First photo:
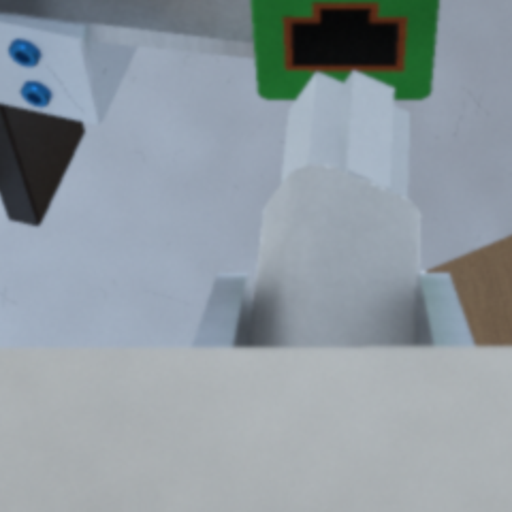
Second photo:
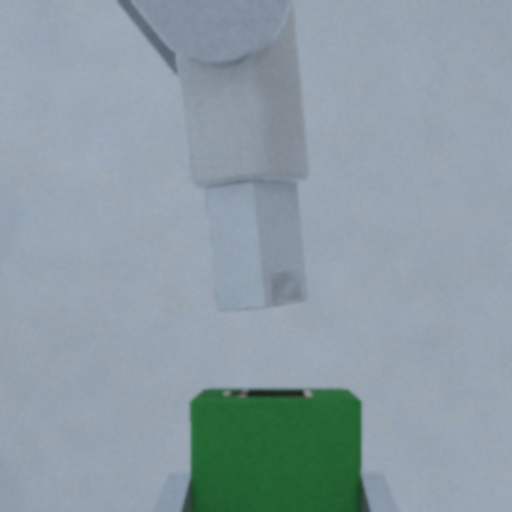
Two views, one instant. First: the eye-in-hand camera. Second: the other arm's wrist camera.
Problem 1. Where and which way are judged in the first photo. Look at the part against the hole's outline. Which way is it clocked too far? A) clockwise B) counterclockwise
A

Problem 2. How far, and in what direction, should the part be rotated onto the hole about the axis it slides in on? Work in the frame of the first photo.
28 degrees counterclockwise

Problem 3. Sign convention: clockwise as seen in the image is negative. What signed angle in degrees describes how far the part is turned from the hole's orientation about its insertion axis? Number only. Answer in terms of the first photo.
-28

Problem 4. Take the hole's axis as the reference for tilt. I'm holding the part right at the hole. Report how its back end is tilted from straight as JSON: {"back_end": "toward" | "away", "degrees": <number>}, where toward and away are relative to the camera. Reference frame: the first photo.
{"back_end": "toward", "degrees": 6}

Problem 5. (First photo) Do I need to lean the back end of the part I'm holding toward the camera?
No.

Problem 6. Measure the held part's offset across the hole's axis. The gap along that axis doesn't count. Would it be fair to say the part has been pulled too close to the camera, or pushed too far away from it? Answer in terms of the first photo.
pulled

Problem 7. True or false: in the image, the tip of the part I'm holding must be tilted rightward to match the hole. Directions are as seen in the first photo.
False

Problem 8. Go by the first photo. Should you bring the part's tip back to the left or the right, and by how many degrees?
The left, 3°
